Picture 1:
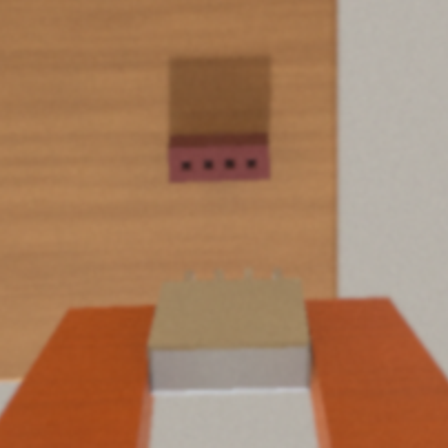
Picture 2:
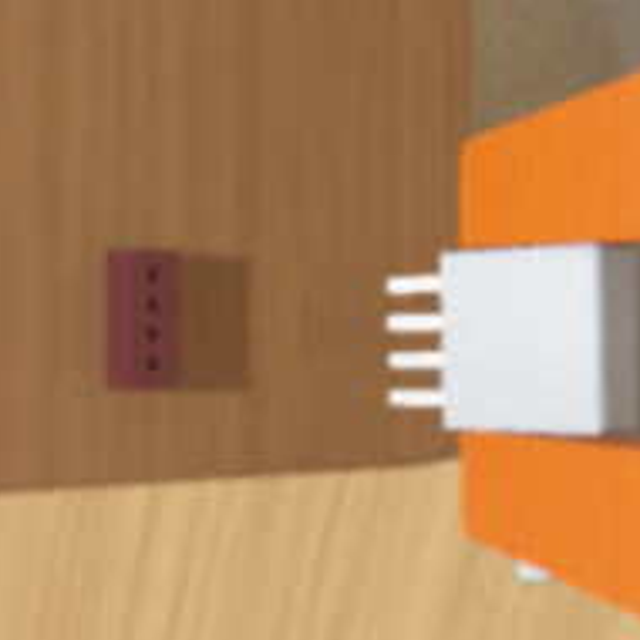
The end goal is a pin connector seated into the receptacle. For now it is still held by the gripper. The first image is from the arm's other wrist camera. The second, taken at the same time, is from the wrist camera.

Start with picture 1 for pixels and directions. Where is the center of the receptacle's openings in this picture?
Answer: (219,164)
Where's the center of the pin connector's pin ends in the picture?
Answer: (233,273)
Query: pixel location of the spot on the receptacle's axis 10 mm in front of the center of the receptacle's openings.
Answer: (219,194)
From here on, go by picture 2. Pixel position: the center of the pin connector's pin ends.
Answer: (394,341)
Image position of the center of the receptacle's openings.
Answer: (155,319)
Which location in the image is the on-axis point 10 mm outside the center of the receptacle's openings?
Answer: (210,320)
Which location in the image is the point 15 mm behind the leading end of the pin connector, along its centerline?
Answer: (548,339)
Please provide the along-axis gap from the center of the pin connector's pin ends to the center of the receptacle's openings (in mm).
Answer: 34.2
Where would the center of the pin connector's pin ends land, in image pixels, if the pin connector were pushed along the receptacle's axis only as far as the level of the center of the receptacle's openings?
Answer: (172,333)
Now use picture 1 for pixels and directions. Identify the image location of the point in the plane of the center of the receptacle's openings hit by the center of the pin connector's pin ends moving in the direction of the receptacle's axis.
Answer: (229,151)
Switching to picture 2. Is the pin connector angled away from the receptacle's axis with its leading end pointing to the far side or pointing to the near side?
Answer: near side
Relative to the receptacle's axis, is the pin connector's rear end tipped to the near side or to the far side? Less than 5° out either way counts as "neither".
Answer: far side
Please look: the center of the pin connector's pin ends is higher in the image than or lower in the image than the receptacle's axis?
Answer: lower
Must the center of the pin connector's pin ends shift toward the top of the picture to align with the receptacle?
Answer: yes
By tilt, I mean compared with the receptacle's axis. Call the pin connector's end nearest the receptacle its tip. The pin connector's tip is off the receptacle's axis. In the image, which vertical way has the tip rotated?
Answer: Down
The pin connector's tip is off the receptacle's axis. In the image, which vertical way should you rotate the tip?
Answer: Up
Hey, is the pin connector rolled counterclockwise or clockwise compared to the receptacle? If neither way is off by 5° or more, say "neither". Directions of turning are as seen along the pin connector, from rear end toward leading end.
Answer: neither
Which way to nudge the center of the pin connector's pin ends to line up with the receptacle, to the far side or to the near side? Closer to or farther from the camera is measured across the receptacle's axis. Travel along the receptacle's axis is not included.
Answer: near side
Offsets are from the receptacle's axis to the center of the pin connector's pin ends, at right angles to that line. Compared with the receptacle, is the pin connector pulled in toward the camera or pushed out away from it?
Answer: Pushed out
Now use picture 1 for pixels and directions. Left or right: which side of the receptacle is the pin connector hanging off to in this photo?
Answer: right
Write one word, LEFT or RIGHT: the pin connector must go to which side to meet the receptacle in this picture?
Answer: LEFT
